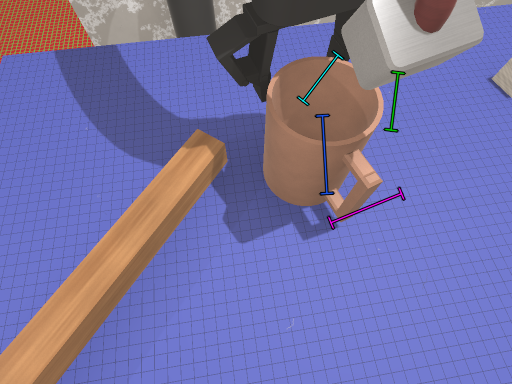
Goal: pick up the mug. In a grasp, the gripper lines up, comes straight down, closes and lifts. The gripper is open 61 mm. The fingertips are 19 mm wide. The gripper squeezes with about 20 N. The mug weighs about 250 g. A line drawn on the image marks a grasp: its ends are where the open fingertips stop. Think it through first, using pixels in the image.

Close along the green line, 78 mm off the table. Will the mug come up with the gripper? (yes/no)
Open fingertips: (391, 130) and (398, 72)
Way in: clear.
Between the pads: nothing. They close 5 mm to the side of it.
Answer: no
